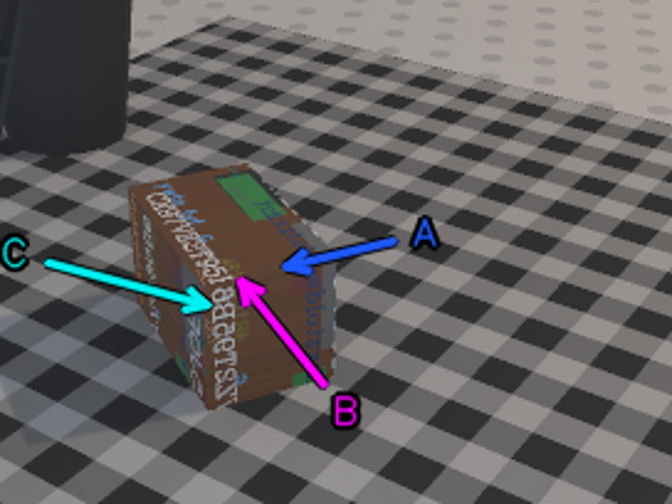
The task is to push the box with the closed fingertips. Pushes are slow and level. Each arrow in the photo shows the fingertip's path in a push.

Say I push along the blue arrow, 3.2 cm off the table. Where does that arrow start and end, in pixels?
From (393, 241) to (287, 266)

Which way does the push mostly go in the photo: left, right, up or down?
left

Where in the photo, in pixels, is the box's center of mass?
(228, 279)

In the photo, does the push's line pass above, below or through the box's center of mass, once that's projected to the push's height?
Below it

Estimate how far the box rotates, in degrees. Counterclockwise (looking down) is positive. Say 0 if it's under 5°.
-20
